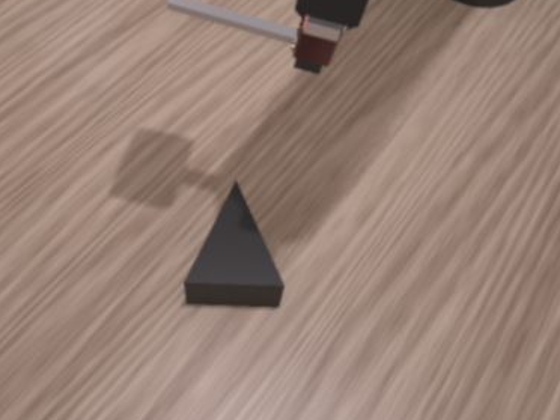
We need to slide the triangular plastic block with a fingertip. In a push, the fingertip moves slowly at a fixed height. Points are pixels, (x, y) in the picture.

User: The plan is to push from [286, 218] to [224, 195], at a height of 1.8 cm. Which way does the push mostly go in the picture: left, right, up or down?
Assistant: left

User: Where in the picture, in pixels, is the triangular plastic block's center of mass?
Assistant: [233, 258]

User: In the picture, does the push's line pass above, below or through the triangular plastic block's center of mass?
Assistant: Above it

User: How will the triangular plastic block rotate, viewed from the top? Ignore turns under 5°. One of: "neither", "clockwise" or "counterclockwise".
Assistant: counterclockwise
